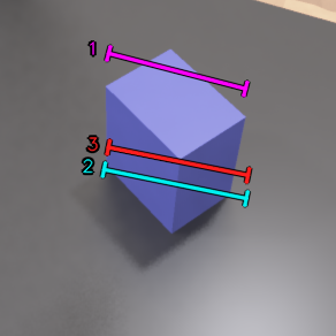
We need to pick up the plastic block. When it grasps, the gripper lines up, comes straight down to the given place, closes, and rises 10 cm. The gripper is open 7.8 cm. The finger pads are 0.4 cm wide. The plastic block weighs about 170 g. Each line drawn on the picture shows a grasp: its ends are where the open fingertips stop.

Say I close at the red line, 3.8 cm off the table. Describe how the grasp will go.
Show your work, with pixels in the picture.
Open fingertips: [108, 147] and [248, 175]
Way in: clear.
The fingers overlap it by 3.2 cm from their tips.
They meet a corner or a slope.
That's too steep for friction to hold.
Answer: It slips out as the fingers close.
